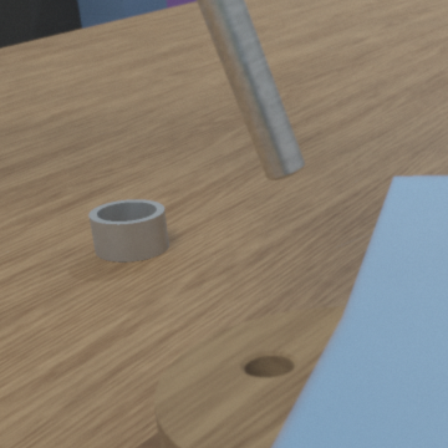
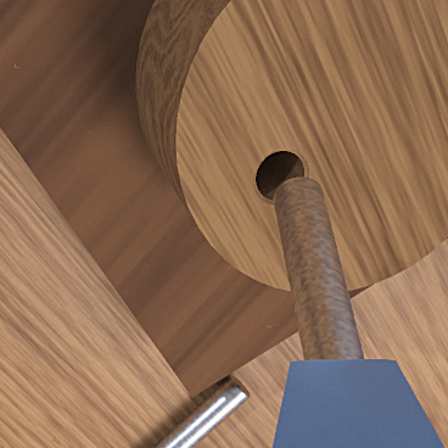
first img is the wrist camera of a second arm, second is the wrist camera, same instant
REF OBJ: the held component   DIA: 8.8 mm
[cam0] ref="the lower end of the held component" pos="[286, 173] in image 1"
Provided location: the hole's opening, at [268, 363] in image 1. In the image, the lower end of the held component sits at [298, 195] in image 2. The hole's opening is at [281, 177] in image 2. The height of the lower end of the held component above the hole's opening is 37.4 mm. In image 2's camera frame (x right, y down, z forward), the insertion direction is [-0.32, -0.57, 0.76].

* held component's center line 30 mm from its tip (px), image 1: [232, 30]
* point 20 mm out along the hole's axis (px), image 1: [261, 278]
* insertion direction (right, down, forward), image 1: [0.02, 0.86, 0.51]
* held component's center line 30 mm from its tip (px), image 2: [324, 316]
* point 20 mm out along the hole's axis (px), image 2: [315, 215]
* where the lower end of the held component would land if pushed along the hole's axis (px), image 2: [234, 123]
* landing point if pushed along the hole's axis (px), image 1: [297, 332]

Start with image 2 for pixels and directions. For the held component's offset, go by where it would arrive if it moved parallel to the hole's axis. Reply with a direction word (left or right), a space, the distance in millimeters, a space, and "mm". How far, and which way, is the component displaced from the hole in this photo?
left 10 mm

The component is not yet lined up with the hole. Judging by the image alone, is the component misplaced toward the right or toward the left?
Toward the left

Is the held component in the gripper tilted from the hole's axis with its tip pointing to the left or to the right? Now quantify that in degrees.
right, 11 degrees

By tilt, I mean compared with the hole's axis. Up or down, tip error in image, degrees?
Up 14°

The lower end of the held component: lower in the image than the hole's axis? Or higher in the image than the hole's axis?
higher

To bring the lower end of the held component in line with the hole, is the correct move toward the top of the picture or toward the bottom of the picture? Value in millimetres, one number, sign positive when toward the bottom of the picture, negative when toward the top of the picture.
+13
